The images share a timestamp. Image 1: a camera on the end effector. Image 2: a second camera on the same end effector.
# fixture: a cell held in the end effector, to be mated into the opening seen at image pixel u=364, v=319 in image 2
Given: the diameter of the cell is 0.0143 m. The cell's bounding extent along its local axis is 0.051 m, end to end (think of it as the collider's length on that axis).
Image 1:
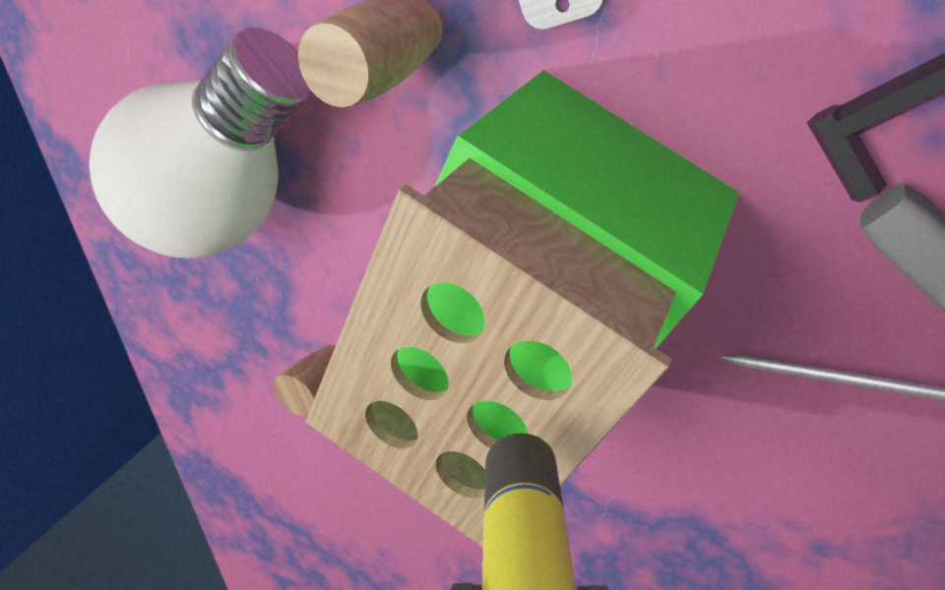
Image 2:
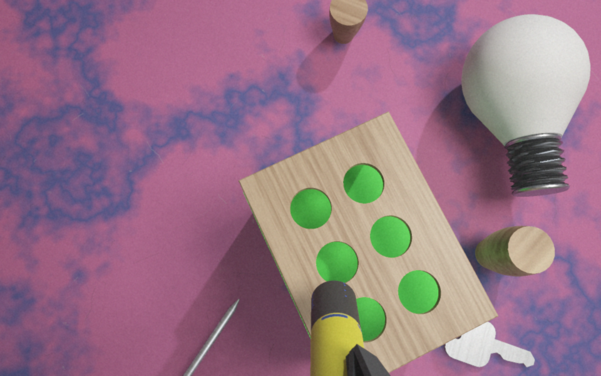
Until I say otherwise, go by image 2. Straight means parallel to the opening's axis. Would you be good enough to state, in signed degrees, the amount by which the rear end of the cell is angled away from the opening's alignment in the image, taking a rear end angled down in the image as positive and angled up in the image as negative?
+28°
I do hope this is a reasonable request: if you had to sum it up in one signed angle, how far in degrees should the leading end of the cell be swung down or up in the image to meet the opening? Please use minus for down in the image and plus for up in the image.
-28°
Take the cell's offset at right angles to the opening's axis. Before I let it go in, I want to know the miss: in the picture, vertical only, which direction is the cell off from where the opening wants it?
Up
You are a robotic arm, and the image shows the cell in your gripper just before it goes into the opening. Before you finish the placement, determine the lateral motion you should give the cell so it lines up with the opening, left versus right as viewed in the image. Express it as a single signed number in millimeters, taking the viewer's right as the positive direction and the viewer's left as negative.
+11.7 mm
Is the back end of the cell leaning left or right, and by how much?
Left, 2°
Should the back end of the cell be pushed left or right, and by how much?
Right, 2°
